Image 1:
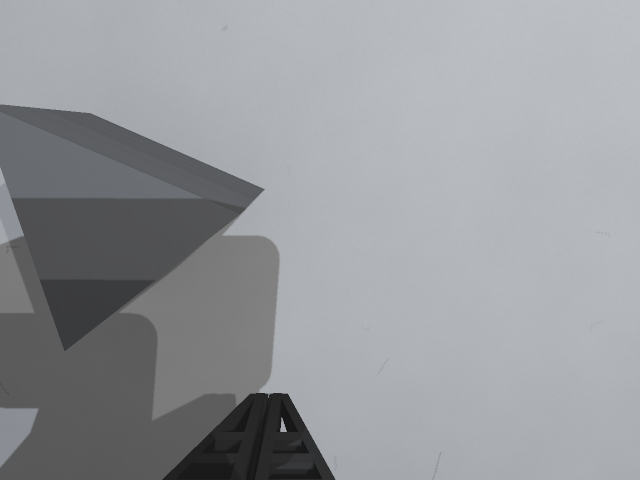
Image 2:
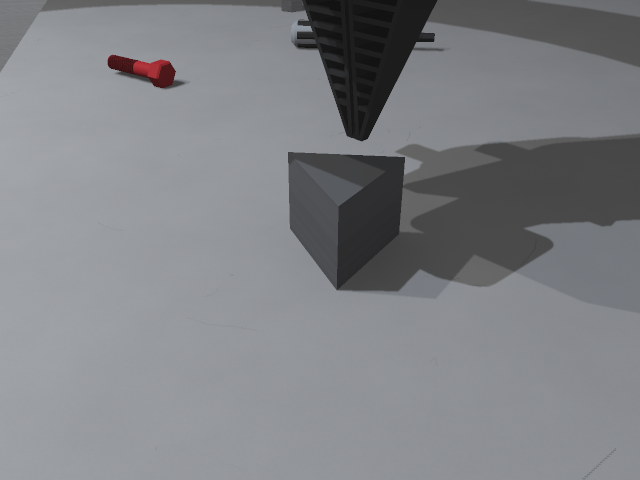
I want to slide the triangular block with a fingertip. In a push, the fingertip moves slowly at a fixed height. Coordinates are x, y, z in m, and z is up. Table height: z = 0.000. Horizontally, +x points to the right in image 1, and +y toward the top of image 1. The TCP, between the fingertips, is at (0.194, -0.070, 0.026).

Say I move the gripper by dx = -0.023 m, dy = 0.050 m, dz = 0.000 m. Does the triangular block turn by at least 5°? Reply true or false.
true

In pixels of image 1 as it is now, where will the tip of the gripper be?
(144, 187)

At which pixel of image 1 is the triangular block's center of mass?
(137, 211)
